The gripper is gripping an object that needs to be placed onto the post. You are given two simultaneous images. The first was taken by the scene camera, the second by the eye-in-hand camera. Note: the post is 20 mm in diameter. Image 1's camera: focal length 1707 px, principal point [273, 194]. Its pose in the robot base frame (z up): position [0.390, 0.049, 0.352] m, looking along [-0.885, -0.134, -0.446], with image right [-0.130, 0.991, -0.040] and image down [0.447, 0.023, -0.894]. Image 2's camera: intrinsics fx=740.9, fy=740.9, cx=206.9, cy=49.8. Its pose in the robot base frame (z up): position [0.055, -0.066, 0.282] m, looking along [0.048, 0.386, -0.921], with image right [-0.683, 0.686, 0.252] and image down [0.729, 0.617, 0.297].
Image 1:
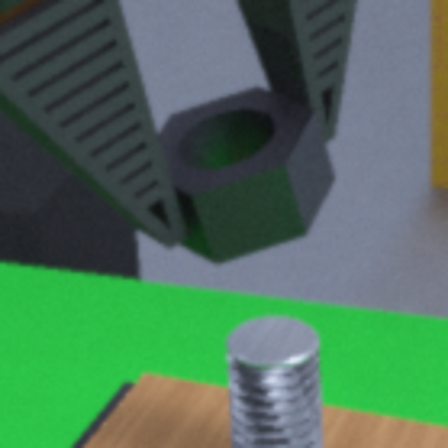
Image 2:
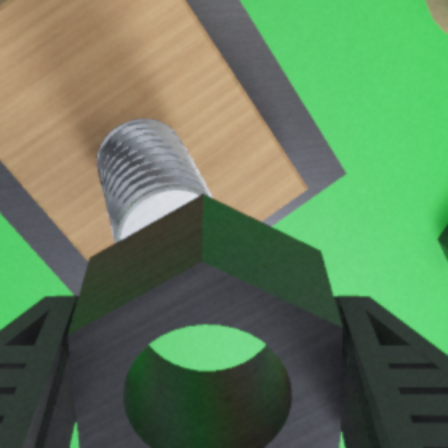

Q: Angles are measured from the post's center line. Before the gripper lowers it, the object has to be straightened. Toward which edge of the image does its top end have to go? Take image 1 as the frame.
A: Right
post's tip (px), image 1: [272, 338]
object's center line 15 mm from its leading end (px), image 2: [207, 385]
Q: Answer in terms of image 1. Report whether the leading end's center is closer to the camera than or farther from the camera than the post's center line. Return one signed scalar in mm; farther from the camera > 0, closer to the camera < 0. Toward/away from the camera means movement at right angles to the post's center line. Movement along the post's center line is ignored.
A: 4
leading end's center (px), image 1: [248, 208]
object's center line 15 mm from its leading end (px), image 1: [228, 146]
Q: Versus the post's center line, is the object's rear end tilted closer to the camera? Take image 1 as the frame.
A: yes
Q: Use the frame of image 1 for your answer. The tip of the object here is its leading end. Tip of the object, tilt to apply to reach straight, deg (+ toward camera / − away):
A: 7.2°
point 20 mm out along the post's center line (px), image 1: [268, 253]
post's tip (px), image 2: [170, 235]
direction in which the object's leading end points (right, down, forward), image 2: [0.00, -0.28, 0.96]
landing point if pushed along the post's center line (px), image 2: [167, 211]
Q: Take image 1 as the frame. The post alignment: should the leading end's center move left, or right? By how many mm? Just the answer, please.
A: right, 3 mm
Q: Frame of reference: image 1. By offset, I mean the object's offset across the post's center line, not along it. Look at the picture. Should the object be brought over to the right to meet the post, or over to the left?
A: right
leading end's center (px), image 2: [207, 310]
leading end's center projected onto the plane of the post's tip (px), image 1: [255, 330]
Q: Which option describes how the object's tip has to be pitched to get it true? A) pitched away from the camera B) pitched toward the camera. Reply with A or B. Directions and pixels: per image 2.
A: B
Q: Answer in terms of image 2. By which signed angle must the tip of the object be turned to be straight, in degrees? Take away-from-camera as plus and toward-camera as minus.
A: -6.3°
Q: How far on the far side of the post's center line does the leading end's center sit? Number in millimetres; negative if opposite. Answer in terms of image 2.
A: -5
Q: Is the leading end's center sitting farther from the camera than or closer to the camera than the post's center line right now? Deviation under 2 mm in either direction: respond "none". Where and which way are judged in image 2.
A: closer
